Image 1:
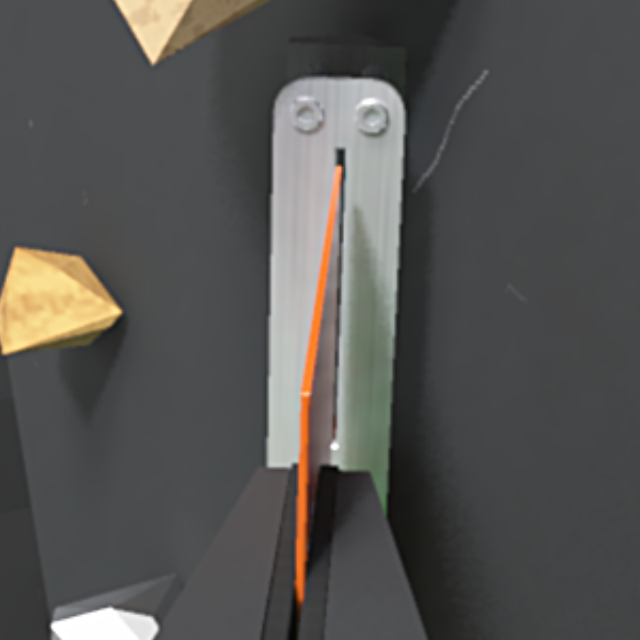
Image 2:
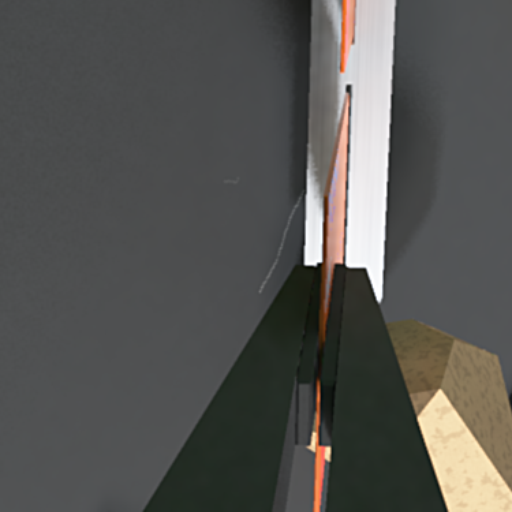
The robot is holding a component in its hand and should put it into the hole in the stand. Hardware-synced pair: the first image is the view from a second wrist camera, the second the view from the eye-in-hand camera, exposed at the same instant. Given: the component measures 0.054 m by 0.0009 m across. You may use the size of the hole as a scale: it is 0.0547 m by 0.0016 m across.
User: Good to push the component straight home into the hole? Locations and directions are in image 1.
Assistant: Yes. It's lined up and straight, so slide it straight in.
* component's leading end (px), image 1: (333, 324)
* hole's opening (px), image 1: (336, 303)
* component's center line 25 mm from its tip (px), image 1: (326, 386)
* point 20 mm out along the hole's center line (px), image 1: (330, 347)
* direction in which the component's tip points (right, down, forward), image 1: [0.00, -0.29, 0.96]
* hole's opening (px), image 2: (345, 182)
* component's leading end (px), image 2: (343, 194)
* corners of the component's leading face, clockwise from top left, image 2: (345, 97), (348, 97), (341, 285), (338, 285)
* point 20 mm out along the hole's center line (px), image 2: (342, 206)
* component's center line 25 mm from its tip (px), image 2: (339, 227)
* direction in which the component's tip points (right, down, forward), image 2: [0.00, -0.19, 0.98]
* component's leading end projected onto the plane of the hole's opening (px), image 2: (345, 182)
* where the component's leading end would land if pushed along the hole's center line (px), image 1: (336, 302)
